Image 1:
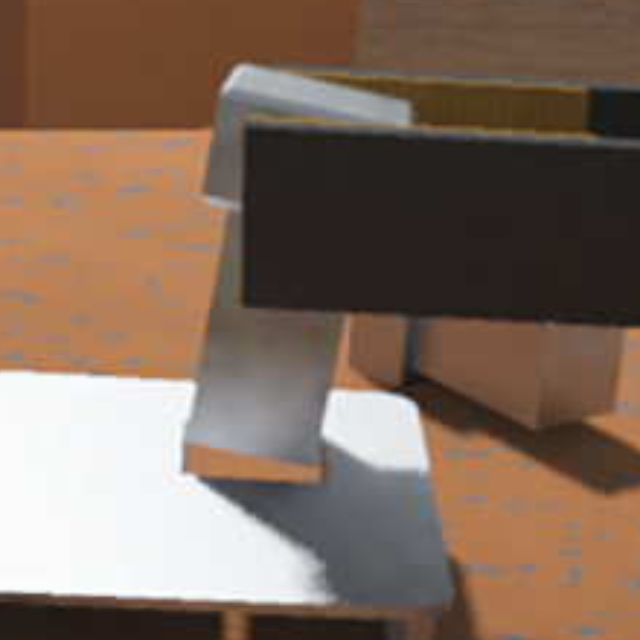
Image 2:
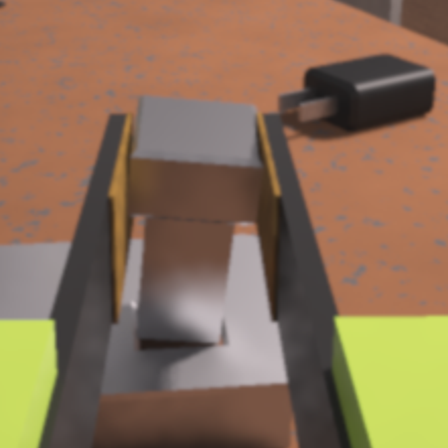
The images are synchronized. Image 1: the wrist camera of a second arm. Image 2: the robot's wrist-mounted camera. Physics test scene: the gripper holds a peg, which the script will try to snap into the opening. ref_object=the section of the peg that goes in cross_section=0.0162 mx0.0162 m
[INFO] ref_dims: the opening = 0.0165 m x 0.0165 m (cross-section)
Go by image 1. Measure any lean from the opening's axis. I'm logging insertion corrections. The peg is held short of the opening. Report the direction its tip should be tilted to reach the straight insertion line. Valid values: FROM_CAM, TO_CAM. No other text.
FROM_CAM

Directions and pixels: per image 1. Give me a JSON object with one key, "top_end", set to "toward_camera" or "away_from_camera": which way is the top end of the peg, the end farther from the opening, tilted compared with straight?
{"top_end": "away_from_camera"}

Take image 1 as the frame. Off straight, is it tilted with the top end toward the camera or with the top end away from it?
Top away

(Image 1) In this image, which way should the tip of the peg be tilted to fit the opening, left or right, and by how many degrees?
Right, 8 degrees

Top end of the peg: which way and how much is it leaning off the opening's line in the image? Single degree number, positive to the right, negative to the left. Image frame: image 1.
8°

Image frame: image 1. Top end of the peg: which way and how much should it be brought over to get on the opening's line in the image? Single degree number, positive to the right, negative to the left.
-8°
